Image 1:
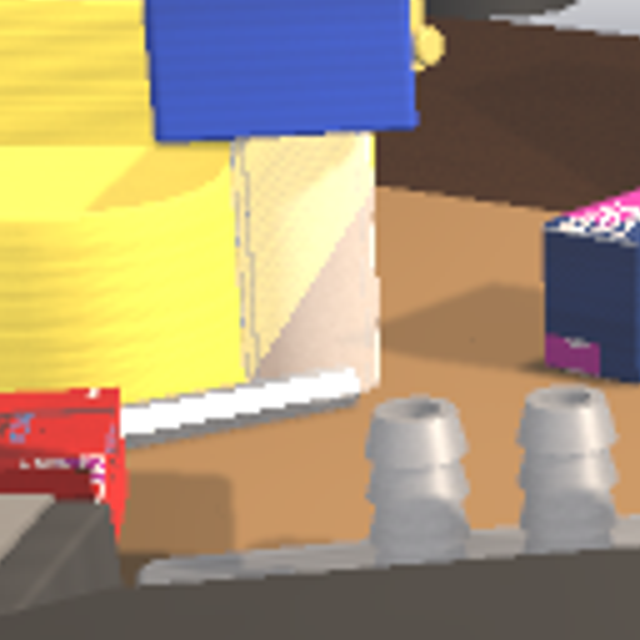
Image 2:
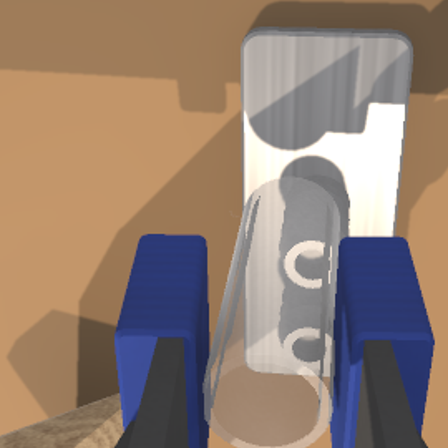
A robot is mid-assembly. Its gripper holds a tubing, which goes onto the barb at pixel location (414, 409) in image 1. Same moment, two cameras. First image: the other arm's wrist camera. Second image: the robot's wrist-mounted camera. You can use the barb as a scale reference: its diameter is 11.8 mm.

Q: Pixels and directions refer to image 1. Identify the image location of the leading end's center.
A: x=313, y=382

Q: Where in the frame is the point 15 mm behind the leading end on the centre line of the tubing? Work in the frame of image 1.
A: x=306, y=252

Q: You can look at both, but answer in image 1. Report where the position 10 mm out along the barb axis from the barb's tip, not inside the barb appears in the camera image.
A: x=411, y=326

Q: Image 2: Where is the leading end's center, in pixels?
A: x=291, y=219

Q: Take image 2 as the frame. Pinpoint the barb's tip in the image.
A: x=312, y=264

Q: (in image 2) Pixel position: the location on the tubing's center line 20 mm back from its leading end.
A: x=281, y=293

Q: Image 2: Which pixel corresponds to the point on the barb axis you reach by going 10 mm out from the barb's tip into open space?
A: x=309, y=299

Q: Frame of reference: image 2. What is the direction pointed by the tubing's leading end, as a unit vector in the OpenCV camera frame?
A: [0.12, -0.55, 0.83]

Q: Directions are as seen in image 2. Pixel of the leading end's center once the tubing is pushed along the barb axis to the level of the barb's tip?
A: x=293, y=203

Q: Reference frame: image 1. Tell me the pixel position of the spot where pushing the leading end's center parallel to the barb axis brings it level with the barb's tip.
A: x=315, y=426

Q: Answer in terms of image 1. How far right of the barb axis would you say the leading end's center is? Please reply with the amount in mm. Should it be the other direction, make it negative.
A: -11.0

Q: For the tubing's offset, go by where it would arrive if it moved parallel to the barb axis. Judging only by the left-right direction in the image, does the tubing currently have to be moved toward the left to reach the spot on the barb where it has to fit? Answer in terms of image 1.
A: No

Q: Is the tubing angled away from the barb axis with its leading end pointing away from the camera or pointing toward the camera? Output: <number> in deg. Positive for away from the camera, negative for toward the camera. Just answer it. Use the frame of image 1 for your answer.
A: 0.0

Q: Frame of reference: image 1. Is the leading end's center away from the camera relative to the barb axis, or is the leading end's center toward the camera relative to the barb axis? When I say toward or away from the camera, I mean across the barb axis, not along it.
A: Toward

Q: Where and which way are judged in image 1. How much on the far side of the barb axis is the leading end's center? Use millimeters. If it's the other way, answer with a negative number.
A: -4.2

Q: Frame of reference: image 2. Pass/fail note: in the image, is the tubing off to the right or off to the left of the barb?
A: Off to the left
